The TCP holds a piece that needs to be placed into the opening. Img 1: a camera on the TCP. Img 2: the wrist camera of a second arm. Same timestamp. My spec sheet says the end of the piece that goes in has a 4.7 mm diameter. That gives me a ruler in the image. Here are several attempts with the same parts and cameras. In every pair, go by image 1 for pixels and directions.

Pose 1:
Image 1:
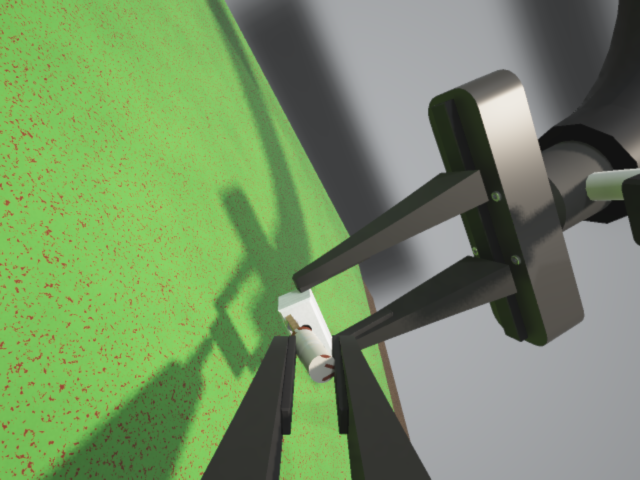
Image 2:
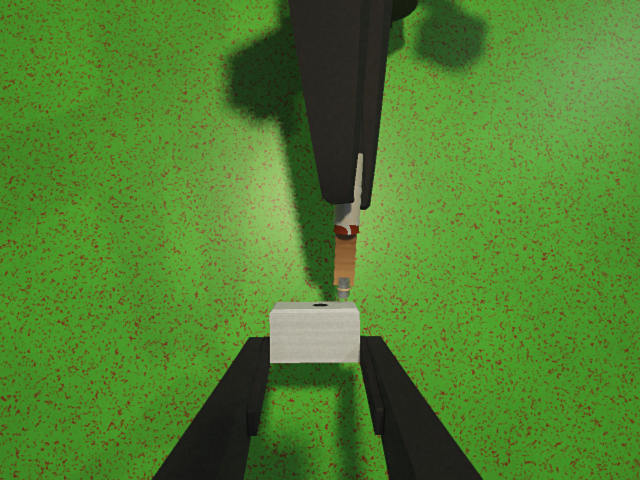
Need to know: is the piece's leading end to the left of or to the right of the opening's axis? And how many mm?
left, 7 mm
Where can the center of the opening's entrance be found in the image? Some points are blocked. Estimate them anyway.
[305, 330]
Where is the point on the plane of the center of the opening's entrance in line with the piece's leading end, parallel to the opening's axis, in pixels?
[289, 317]

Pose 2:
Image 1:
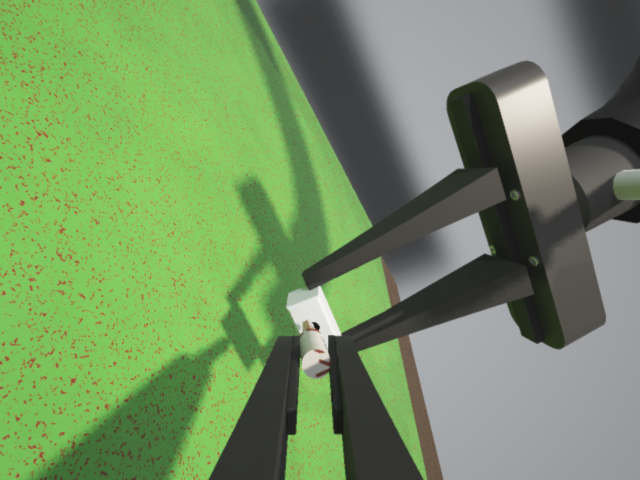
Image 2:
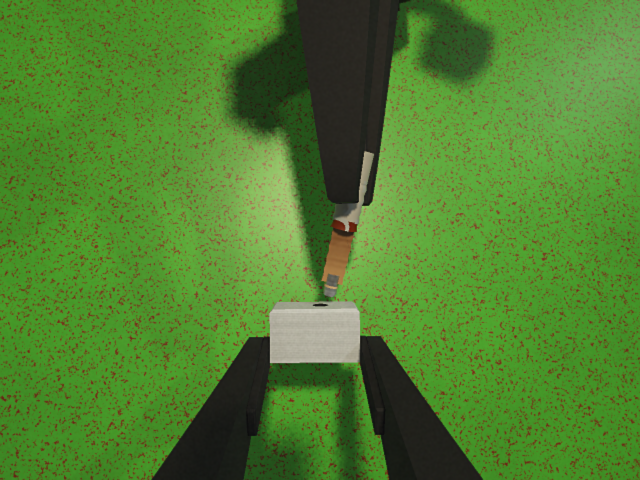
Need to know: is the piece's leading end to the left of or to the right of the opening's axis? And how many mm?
left, 2 mm
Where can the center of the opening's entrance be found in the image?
[313, 327]
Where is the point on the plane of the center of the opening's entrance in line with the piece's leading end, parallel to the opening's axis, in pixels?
[307, 322]

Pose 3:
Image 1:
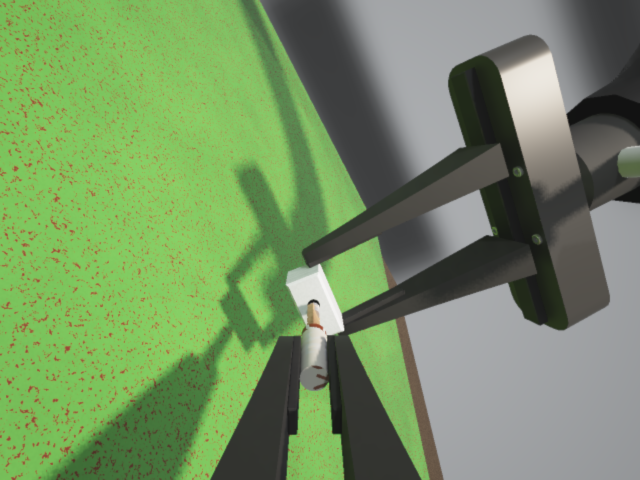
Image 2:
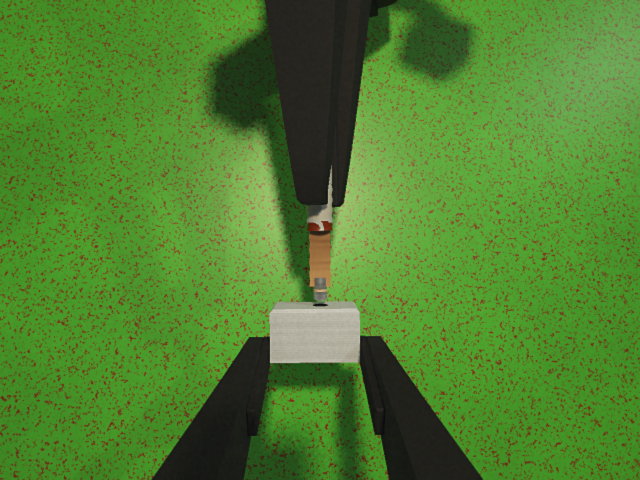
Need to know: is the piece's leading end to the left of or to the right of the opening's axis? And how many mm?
0 mm
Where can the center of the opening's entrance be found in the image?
[313, 305]
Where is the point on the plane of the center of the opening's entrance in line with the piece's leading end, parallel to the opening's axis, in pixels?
[313, 305]
